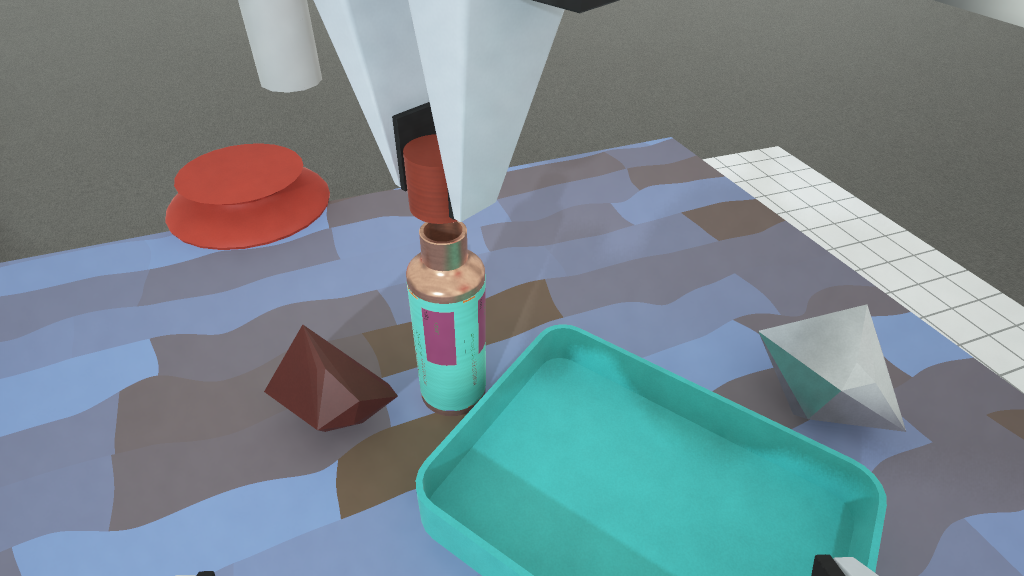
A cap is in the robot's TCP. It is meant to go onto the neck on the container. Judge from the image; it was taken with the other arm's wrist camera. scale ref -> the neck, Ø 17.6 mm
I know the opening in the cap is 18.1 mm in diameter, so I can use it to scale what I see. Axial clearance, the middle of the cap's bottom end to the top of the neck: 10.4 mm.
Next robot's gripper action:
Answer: It's lined up and straight, so push it straight on.
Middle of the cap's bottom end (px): (441, 206)
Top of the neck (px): (443, 229)
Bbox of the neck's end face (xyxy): [419, 216, 466, 244]
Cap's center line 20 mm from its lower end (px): (438, 155)
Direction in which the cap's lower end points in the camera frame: [-0.03, 0.75, 0.66]
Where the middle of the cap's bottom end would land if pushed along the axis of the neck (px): (443, 230)
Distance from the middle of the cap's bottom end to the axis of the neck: 0.1 mm
